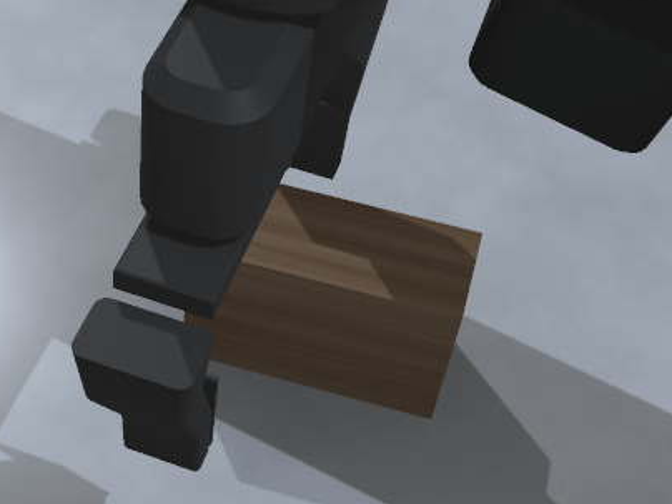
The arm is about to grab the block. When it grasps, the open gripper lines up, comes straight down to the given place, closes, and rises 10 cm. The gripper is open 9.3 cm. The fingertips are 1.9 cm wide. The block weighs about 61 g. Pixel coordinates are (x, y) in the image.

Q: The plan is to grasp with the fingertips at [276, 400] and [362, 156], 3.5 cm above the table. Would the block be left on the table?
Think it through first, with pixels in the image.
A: Way in: clear.
The fingers overlap it by 1.0 cm from their tips.
Width at the pads: 3.1 cm
Once gripped, the pads press on it head-on.
Weight: about 61 g
Center of mass: [326, 295], 0.2 cm horizontally from the middle of where it's gripped
The pads can hold that.
Answer: No.
